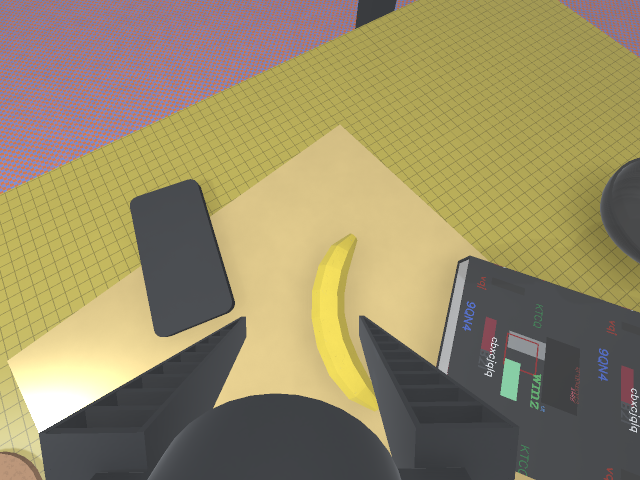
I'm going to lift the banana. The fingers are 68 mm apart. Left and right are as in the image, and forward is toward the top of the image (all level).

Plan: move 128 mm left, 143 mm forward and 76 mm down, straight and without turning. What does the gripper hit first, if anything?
Nothing

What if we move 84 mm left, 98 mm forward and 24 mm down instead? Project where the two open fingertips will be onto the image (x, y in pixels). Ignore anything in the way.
[161, 198] and [245, 197]

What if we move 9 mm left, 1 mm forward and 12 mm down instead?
[237, 324] and [342, 323]
